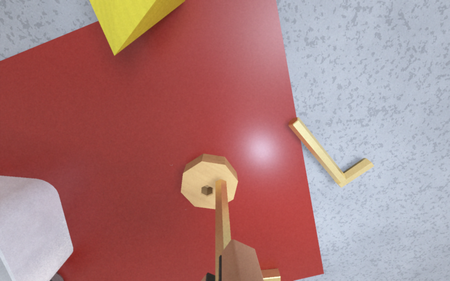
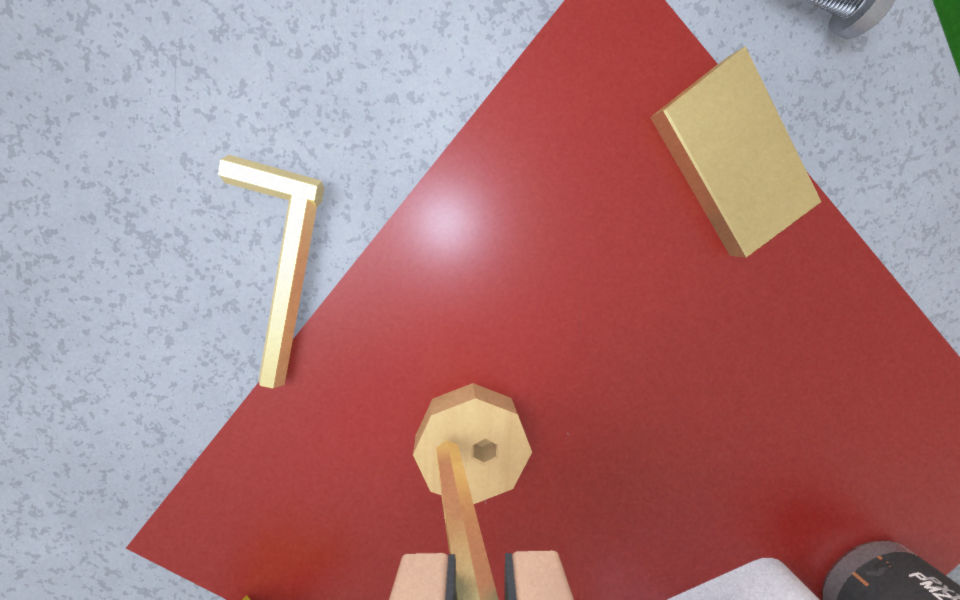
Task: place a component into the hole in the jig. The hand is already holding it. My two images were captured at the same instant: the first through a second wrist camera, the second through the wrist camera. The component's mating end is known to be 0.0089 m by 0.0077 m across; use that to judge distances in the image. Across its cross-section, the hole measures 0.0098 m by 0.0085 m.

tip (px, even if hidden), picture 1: [220, 183]
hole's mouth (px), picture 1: [206, 191]
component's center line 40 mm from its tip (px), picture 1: [222, 237]
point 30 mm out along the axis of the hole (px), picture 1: [203, 222]
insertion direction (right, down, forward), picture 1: [-0.03, -0.37, 0.93]
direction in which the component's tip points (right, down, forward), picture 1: [-0.05, -0.48, 0.87]
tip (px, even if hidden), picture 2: [447, 451]
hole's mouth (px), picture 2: [485, 452]
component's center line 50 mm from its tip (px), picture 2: [470, 569]
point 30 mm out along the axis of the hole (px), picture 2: [495, 514]
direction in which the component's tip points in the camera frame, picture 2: [-0.19, -0.13, 0.97]
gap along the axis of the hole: 4.3 mm
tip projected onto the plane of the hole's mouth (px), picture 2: [447, 444]
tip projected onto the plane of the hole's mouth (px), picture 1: [220, 179]
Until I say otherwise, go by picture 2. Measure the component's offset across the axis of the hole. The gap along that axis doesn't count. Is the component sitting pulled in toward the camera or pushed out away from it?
Pulled in toward the camera, 5.1 mm.
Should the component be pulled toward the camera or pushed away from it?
pushed
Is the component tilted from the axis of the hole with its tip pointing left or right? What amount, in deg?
left, 6°
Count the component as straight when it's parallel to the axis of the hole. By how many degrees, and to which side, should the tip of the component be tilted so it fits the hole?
6° to the right
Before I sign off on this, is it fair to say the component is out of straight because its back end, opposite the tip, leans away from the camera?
No
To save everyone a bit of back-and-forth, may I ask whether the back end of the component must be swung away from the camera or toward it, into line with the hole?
Away
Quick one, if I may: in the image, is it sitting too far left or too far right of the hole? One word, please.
left
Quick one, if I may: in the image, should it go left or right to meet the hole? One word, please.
right
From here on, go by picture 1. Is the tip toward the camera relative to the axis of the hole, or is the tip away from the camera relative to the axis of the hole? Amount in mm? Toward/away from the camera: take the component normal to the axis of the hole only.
toward, 10.4 mm
